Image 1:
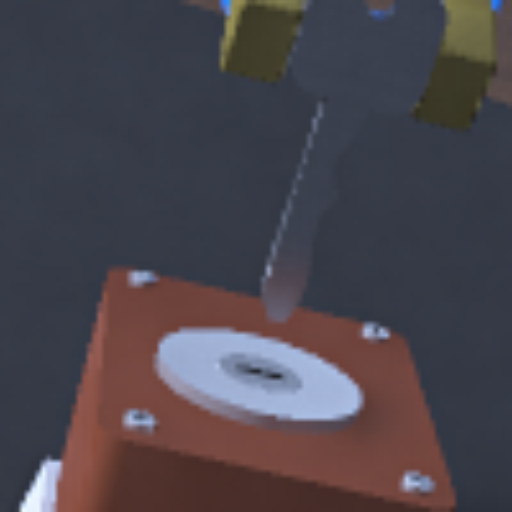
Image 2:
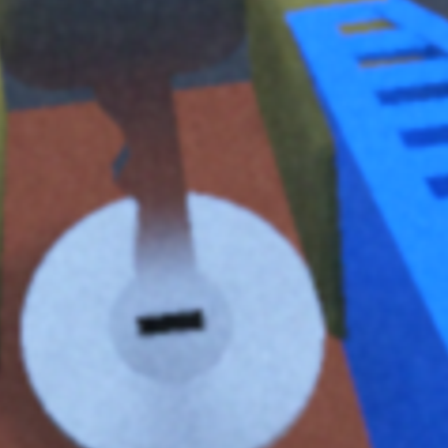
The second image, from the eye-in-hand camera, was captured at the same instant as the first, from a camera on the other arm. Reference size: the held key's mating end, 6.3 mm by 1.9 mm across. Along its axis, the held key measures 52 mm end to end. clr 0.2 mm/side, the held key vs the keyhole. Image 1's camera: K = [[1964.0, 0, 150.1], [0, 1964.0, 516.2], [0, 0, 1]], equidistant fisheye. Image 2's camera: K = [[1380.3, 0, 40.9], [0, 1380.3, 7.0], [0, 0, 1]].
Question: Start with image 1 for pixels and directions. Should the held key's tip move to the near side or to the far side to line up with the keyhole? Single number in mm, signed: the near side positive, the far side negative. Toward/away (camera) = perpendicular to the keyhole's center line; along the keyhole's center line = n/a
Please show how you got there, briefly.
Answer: Image 1: leading end at (275, 317), keyhole at (260, 372)
Image 2: leading end at (167, 295), keyhole at (170, 323)
Let g be the gap along the axis, d the offset away from image 1's camera, and s the offset to the right in image 1
s ≈ -0.1 mm
In image 1 it looks 8.0 mm out along the axis: 0.94 g + 0.35 d = 8.0
In image 2 it looks 2.6 mm out along the axis: 0.43 g - 0.9 d + 0.11 s = 2.6
Solving: g = 8.1 mm, d = 1.0 mm
So: +1.0
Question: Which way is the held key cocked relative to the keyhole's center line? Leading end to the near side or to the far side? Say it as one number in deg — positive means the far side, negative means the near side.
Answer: +5
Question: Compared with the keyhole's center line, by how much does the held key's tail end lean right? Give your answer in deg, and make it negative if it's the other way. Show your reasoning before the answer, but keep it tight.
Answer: Leading end at (275, 317)
30 mm back along its center line: (340, 123)
If it were straight, that would be at (332, 116)
The difference has a component of 9.2 px right
At about 7.44 px/mm, that's 9.2 / 7.44 = 1.2 mm
Its tail end leans asin(1.2 / 30) = 2° that way, so its leading end points left
So: +2
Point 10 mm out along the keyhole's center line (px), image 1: (278, 308)
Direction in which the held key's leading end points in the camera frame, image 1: [-0.26, 0.83, 0.50]
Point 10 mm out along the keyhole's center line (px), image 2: (165, 276)
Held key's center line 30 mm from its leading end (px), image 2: (132, 95)
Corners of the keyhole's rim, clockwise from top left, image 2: (135, 316), (203, 308), (206, 330), (138, 338)
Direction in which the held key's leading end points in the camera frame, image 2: [0.16, 0.67, 0.72]
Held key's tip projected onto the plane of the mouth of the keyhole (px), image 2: (171, 332)
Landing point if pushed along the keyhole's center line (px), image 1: (260, 370)
